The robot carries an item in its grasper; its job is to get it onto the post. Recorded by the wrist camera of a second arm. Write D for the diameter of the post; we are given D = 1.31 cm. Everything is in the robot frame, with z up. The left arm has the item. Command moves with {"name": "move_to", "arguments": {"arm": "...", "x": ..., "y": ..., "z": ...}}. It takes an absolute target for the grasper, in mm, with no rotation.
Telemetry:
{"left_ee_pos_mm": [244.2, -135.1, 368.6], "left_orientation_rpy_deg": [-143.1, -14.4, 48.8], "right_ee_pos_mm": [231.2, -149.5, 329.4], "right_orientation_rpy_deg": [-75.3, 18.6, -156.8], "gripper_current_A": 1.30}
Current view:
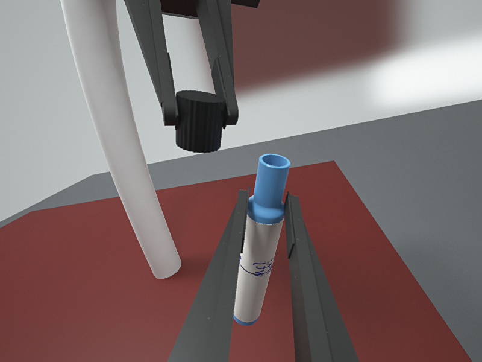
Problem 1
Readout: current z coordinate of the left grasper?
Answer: 368.6 mm
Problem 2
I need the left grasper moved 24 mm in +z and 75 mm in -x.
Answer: {"name": "move_to", "arguments": {"arm": "left", "x": 169.2, "y": -135.1, "z": 392.6}}
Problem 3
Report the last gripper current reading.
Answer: 1.30 A
